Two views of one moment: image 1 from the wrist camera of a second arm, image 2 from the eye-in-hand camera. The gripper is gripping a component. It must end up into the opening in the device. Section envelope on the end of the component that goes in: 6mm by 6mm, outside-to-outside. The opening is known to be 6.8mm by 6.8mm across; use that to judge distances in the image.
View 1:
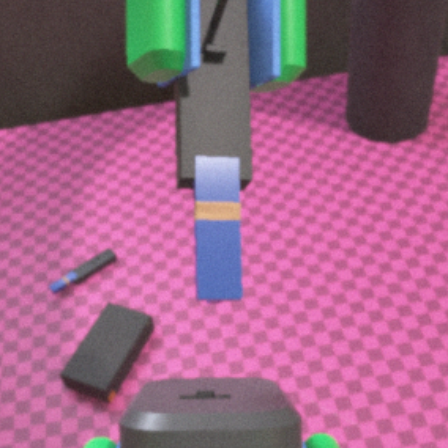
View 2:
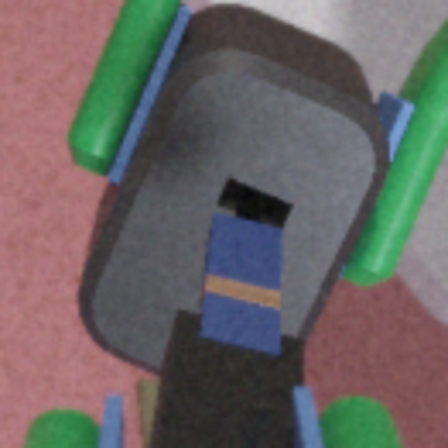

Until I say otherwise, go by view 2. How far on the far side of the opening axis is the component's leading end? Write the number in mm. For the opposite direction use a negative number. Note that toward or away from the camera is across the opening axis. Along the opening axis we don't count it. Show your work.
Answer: View 2: tip at (239, 249), opening at (246, 222)
View 1: tip at (216, 301), opening at (205, 394)
Let g be the gap along the axis, d the offset away from view 2's camera, and s the offset to the right in view 2
s ≈ -0.7 mm
In view 2 it looks 2.2 mm out along the axis: 0.35 g + 0.94 d + 0.01 s = 2.2
In view 1 it looks 12.3 mm out along the axis: 0.99 g + 0.14 d - 0.07 s = 12.3
Solving: g = 12.7 mm, d = -2.4 mm
So: -2.4
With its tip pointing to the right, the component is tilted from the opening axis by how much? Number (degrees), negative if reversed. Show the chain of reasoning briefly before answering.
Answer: Tip at (239, 249)
20 mm back along its center line: (229, 384)
If it were straight, that would be at (242, 352)
The difference has a component of 14.4 px to the left
At about 13.68 px/mm, that's 14.4 / 13.68 = 1.1 mm
Its rear end leans asin(1.1 / 20) = 3° that way, so its tip points to the right
So: 3
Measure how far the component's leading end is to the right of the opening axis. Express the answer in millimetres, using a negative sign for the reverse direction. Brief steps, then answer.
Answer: Tip at (239, 249), opening at (246, 222)
Gap along the axis ≈ 12.8 mm
Pushed straight in, it lands at (238, 198)
Its miss has a component of 7.5 px to the left
Scale that way ≈ 10.58 px/mm
Offset = 7.5 / 10.58 = 0.7 mm
So: -0.7
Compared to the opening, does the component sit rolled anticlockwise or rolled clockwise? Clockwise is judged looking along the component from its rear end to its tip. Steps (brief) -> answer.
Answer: Across its tip, its midline runs from (206, 240) to (273, 257)
Matched to the opening, that would run from (208, 235) to (271, 262)
So it's rolled about 10° anticlockwise
So: Anticlockwise
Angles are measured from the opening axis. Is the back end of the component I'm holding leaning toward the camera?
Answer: No.
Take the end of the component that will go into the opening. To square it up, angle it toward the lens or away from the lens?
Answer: Away from the lens
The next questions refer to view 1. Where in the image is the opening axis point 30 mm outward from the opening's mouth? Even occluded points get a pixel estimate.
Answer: (202, 176)
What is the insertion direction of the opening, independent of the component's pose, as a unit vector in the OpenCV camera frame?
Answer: [0.01, 1.00, -0.03]
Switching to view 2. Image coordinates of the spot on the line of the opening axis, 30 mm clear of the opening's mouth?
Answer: (253, 366)
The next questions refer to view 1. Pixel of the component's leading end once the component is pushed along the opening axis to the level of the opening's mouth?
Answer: (217, 396)
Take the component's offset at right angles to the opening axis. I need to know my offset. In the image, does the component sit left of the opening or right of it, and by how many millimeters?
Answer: Right of it, 1.7 mm
